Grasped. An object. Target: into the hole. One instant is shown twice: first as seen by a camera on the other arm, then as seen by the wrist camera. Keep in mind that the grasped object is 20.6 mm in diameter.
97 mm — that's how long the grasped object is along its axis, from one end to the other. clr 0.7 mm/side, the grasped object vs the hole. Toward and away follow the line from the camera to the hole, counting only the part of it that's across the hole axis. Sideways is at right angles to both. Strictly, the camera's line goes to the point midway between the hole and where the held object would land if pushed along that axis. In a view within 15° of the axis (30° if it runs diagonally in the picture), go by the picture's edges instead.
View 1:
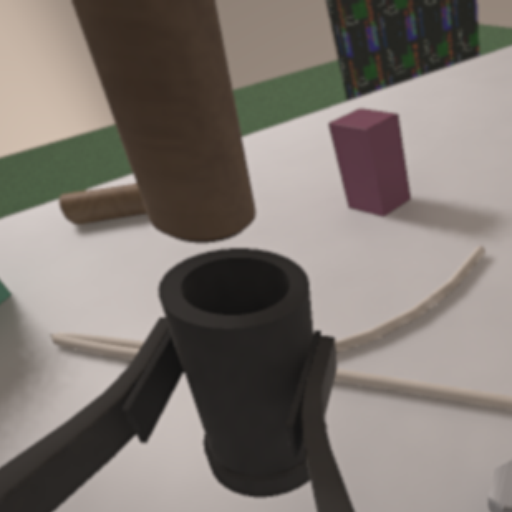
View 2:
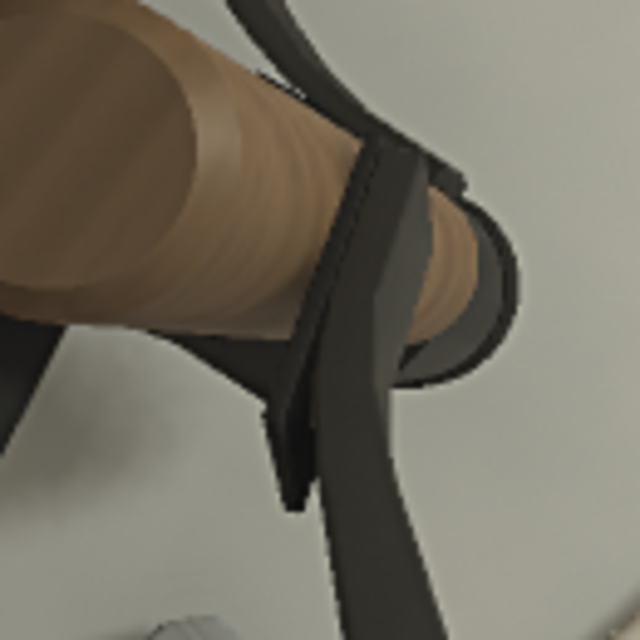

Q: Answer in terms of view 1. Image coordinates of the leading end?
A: (206,223)
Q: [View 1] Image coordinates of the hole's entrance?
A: (236,284)
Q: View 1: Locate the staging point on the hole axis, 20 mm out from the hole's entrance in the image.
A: (218,195)
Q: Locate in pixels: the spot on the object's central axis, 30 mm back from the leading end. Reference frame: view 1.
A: (162,60)
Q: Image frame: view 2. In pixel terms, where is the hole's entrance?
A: (325,277)
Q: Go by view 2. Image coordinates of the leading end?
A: (395,263)
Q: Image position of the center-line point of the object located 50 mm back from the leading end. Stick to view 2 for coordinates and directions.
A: (279,224)
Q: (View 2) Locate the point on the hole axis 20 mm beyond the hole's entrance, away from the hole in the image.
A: (280,272)
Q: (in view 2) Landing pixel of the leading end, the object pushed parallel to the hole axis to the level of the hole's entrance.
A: (410,265)
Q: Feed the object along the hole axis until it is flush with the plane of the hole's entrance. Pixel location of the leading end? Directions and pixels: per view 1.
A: (215,260)
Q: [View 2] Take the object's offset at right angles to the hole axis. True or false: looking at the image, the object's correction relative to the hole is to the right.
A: False
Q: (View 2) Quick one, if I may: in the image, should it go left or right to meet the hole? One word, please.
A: left
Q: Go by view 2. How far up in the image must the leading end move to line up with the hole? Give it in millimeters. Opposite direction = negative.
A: -1.5
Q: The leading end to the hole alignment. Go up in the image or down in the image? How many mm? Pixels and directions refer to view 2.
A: Down, 1.5 mm
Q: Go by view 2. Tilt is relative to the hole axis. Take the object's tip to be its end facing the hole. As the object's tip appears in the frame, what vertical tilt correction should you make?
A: Tip tilted up
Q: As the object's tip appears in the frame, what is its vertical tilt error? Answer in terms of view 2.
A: Tip tilted down
